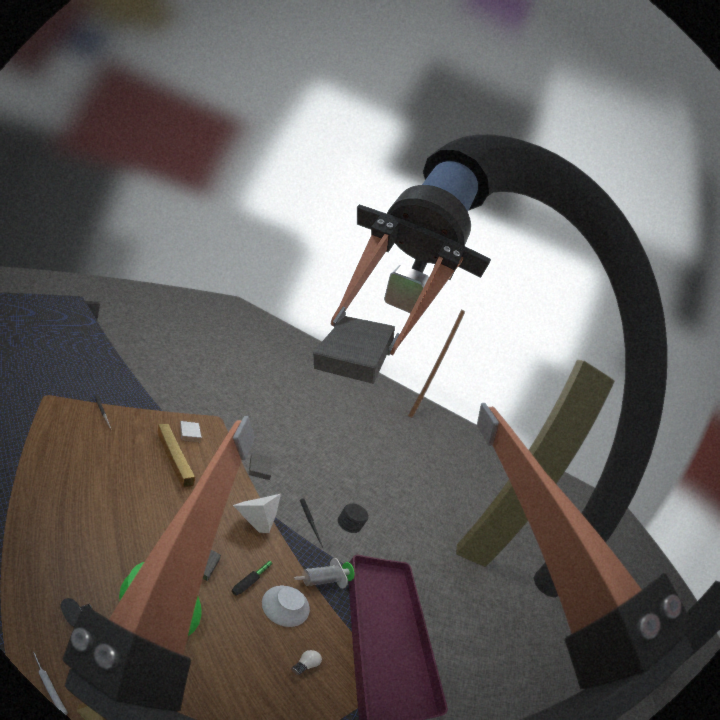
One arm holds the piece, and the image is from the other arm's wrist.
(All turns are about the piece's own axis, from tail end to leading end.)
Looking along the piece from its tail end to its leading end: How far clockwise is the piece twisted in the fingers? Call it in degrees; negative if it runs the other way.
13
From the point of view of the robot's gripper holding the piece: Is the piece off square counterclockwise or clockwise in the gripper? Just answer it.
clockwise
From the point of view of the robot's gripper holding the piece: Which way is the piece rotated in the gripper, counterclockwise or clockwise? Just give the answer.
clockwise
